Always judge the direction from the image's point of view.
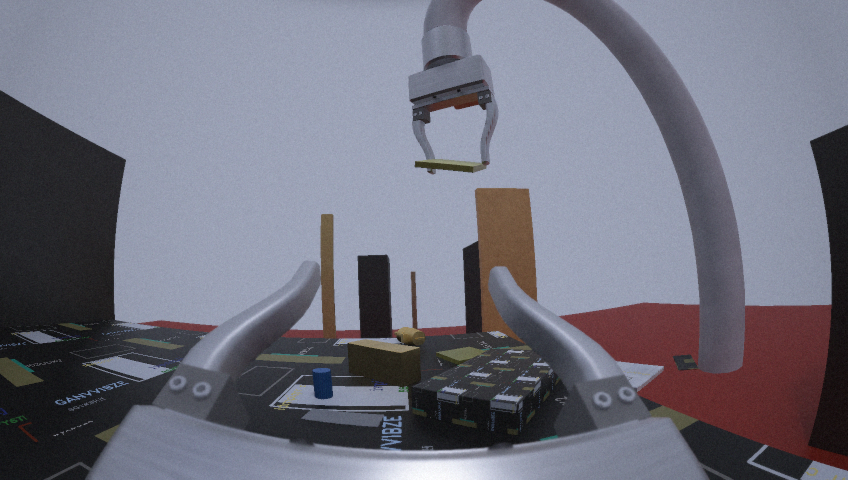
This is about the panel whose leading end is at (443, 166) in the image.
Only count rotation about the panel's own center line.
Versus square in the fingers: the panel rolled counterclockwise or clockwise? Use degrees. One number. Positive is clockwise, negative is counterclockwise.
15
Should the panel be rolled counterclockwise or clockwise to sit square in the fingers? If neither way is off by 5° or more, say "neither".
Counterclockwise
